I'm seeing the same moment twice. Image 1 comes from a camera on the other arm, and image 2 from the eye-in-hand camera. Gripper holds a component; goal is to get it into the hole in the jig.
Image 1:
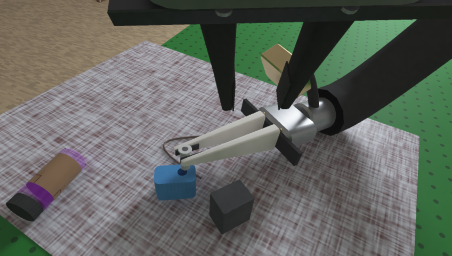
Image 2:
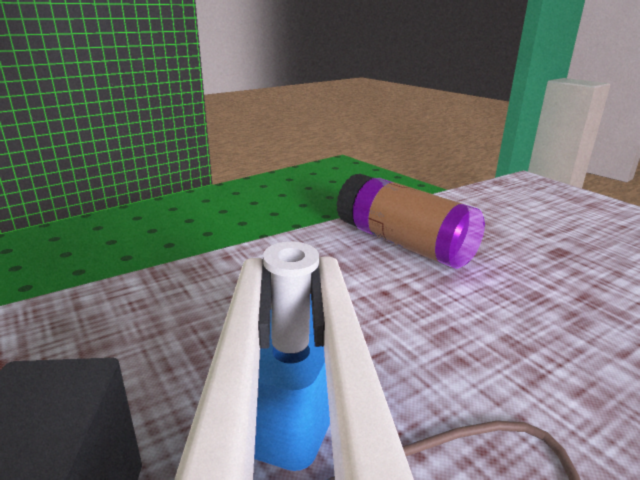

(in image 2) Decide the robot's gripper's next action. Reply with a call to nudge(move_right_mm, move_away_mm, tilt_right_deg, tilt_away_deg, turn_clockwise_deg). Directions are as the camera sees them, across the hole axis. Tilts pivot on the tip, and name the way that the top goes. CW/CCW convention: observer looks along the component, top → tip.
nudge(0.2, 3.8, -1, 2, 0)
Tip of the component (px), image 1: (185, 166)
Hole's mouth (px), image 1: (182, 171)
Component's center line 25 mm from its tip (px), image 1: (185, 150)
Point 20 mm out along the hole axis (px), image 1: (181, 159)
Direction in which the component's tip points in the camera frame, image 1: [-0.09, 0.76, 0.65]
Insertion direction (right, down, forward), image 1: [-0.07, 0.73, 0.68]
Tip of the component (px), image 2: (290, 340)
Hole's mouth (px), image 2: (291, 350)
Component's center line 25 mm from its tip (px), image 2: (291, 263)
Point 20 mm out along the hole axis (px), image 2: (290, 292)
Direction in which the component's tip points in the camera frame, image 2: [-0.04, 0.88, 0.48]
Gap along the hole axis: 7 mm
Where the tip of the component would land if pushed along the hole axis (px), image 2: (290, 359)
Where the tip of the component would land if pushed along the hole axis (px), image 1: (185, 170)

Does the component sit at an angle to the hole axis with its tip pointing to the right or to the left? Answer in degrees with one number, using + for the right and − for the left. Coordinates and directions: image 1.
-1

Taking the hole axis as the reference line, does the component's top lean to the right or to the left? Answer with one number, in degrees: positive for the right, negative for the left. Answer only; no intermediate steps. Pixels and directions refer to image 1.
1
